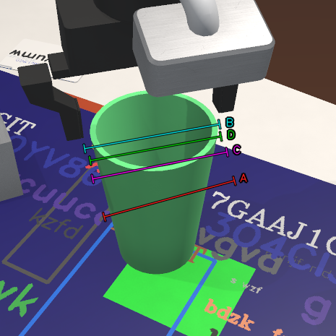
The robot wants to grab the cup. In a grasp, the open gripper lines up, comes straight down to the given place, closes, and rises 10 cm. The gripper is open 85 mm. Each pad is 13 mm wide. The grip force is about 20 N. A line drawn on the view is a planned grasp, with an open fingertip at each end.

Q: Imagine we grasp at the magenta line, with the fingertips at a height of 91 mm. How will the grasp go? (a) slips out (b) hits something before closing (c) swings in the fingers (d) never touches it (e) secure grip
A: e
